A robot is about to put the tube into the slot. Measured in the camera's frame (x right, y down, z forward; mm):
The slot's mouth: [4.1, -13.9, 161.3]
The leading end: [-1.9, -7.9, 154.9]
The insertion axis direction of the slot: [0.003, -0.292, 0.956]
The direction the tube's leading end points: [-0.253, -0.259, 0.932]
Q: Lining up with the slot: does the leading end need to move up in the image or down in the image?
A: Up
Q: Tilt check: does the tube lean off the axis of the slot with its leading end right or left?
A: Left
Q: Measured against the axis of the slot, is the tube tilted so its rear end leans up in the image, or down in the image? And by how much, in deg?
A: 1 degree up
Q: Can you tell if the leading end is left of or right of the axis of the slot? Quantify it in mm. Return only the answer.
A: 6 mm left
